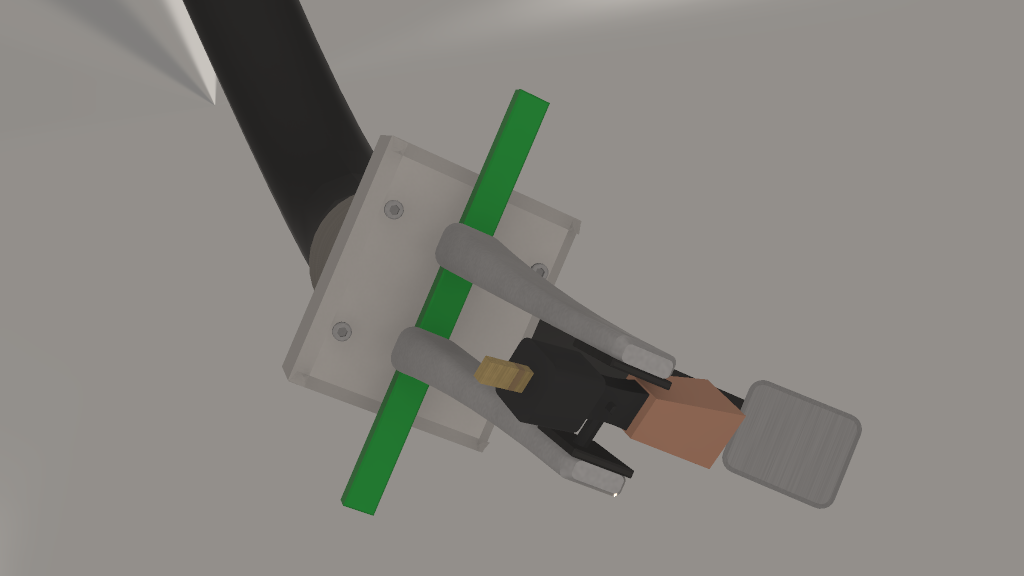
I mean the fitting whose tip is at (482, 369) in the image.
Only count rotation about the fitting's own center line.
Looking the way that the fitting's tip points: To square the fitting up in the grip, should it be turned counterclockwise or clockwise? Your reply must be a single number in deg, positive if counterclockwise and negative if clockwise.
-16
